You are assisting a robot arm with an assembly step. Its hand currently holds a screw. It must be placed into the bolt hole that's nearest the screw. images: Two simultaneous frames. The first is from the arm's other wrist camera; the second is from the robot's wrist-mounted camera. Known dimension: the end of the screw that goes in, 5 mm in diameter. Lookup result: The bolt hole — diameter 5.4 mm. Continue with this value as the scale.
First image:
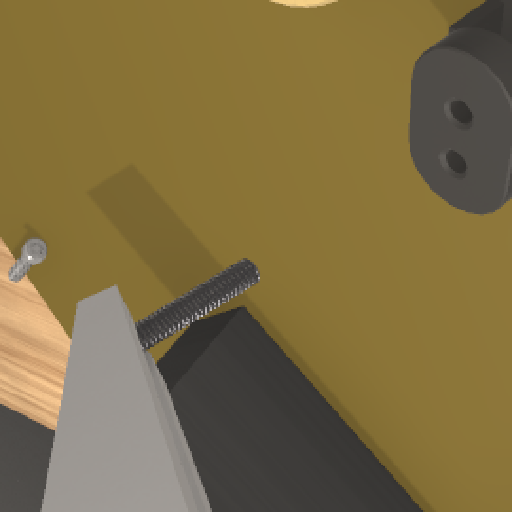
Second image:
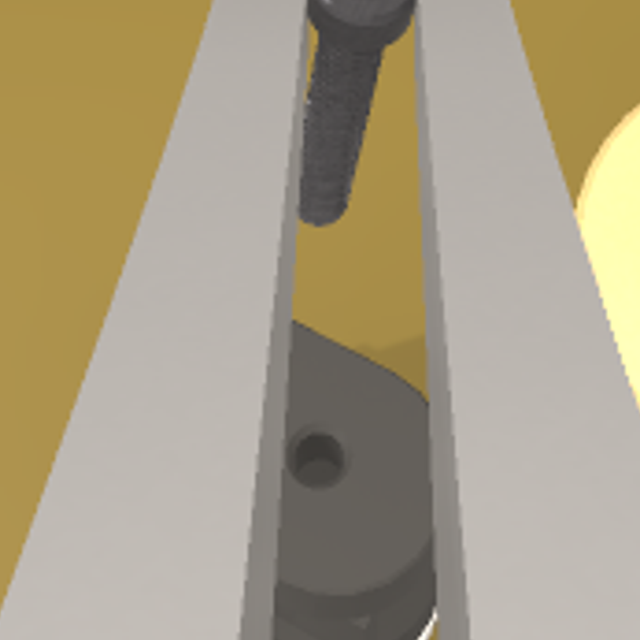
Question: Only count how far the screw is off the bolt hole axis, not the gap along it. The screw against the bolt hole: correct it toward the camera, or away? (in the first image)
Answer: away
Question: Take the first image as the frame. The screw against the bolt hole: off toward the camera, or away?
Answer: toward the camera
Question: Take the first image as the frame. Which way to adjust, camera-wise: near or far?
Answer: Far.
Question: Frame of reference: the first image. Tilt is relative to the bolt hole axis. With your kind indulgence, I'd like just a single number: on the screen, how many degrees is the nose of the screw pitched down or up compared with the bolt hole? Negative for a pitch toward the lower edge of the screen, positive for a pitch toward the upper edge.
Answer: -5°
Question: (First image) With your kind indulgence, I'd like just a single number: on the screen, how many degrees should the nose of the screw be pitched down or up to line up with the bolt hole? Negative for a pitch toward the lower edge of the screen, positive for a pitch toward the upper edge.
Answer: +5°
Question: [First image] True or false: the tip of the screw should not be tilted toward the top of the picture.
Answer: False
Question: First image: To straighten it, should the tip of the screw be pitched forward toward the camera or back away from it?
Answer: The tip should be pitched forward toward the camera.
